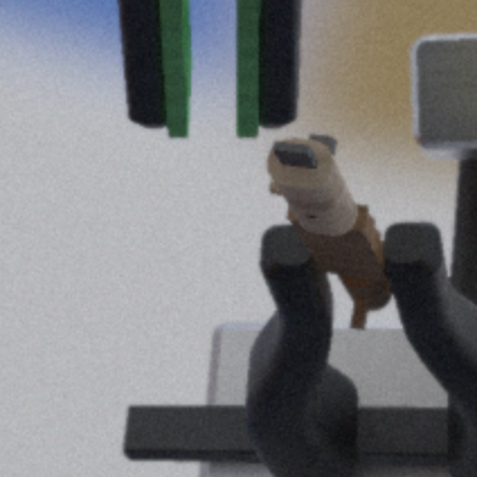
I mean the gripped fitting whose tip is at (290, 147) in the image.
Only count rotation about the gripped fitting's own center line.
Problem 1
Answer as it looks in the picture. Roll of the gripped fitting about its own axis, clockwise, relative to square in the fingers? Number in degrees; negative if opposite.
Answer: 10.4
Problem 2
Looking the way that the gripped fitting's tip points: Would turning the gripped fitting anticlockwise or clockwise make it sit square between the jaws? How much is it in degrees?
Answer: 10.4° clockwise
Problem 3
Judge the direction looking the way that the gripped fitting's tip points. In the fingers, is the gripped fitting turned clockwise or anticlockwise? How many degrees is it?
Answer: 10.4° anticlockwise
